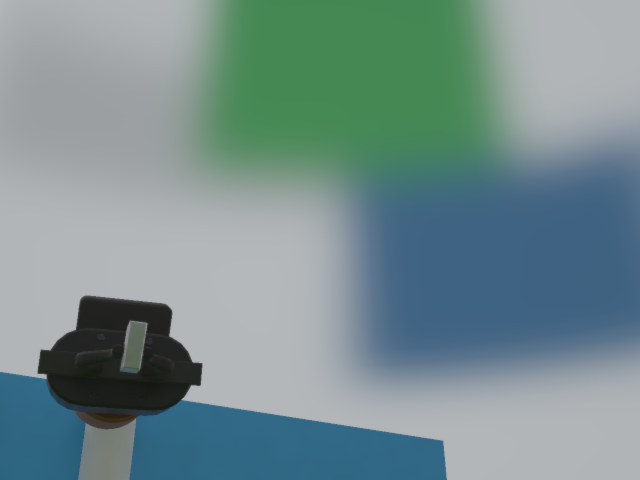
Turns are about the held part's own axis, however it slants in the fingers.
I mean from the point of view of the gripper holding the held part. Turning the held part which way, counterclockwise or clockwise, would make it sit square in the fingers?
Clockwise
